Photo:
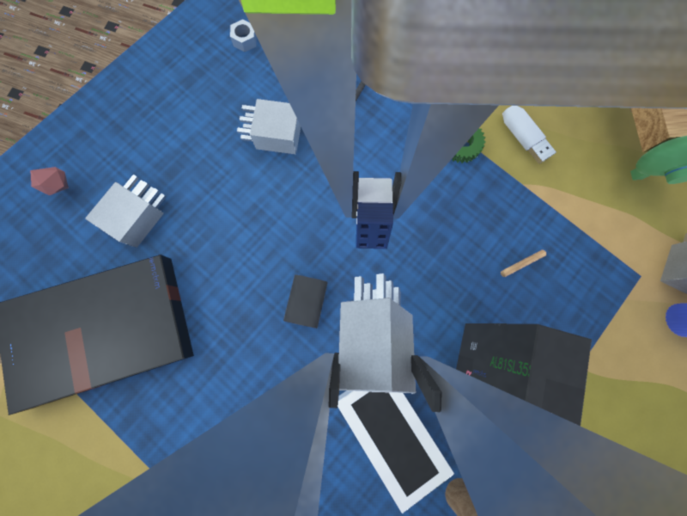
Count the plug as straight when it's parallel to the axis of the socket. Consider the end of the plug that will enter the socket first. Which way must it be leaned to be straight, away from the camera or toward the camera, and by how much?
Away from the camera, 4°

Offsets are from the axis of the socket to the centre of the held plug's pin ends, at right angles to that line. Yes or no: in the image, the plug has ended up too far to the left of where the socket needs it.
No

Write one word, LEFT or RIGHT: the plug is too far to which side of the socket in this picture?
RIGHT

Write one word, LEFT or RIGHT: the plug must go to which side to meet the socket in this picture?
LEFT

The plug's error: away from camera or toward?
Toward the camera.

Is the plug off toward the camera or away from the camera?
toward the camera

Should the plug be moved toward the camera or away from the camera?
away from the camera
